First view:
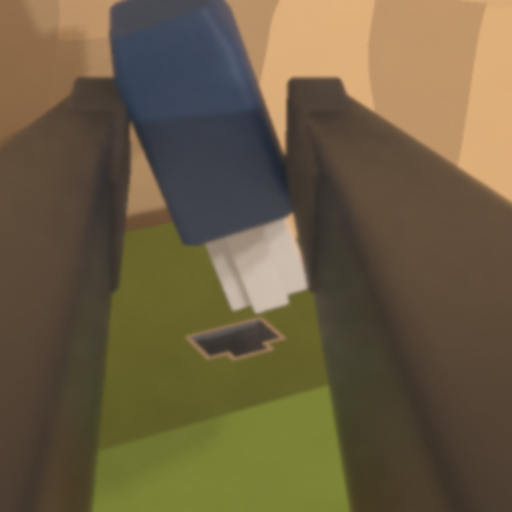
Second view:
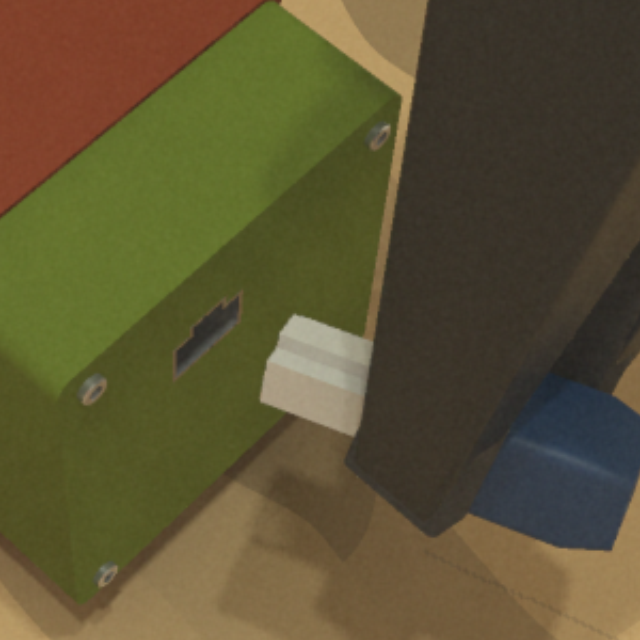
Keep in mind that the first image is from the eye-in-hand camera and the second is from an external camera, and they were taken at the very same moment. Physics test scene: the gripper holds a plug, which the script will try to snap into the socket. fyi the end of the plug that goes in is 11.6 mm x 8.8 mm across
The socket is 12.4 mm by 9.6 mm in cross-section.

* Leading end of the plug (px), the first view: (269,287)
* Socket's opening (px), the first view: (235,337)
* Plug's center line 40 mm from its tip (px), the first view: (178,57)
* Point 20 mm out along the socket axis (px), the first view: (229,220)
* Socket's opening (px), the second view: (207,336)
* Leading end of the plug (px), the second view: (279,357)
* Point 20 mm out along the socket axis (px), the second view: (315,426)
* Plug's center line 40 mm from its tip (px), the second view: (572,465)
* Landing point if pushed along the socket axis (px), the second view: (205,296)
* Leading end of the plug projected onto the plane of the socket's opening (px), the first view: (272,367)
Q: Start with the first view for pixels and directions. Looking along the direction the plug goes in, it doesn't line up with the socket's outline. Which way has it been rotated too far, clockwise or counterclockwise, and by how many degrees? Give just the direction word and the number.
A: clockwise 24
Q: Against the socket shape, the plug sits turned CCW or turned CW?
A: CW
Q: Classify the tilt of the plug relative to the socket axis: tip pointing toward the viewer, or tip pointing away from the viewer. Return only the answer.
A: Away
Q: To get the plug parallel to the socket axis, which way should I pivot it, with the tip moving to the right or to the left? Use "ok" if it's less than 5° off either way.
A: Left
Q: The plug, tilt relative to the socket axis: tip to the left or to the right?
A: Right
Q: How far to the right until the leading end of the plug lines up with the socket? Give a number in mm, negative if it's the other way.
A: -5.5
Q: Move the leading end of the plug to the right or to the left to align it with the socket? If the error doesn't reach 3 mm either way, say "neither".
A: Left
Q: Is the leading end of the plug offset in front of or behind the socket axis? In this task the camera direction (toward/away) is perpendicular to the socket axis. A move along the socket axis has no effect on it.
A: In front
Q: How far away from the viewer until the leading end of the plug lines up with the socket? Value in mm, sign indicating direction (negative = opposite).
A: 10.0
